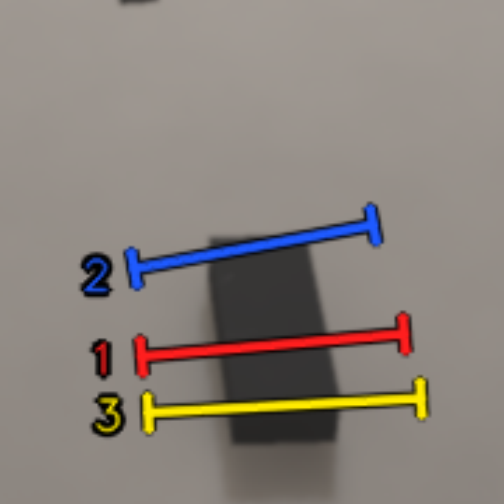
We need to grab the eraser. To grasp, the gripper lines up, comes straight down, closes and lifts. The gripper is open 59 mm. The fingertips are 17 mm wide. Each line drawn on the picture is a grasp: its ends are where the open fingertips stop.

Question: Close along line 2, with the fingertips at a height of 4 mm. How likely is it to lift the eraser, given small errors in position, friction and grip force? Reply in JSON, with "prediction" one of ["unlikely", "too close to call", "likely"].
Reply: {"prediction": "unlikely"}
